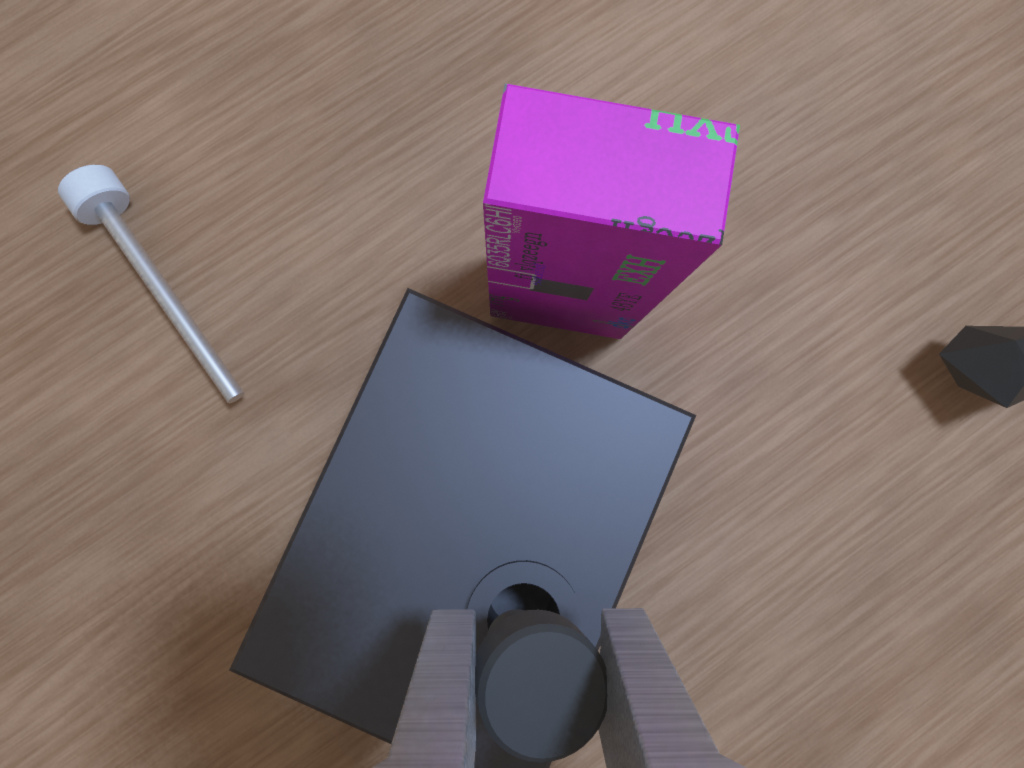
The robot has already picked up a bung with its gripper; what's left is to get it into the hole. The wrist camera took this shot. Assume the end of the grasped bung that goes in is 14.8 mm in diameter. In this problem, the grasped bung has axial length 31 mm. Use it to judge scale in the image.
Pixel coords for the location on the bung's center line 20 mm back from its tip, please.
[533, 672]

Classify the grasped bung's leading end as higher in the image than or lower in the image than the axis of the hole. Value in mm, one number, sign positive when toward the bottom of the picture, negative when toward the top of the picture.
+0.9

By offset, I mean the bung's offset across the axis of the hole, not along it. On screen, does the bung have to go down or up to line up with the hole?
Up

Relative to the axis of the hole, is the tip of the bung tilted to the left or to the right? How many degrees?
Left, 7°

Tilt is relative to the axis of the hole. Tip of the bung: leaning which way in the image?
Left

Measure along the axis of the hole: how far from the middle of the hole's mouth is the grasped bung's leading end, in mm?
Unclear from nearly end-on: probably 5 to 21 mm. A side view would help.

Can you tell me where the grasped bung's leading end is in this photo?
[516, 639]

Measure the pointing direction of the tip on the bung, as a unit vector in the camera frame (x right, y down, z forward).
[-0.15, 0.08, 0.99]

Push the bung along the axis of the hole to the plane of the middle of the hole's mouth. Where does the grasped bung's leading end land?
[514, 625]

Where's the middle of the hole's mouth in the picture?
[523, 620]

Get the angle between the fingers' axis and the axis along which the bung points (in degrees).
17°

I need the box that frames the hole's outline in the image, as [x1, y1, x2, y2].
[487, 583, 560, 658]

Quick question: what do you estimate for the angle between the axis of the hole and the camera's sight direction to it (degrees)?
13°

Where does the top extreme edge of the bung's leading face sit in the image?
[516, 609]
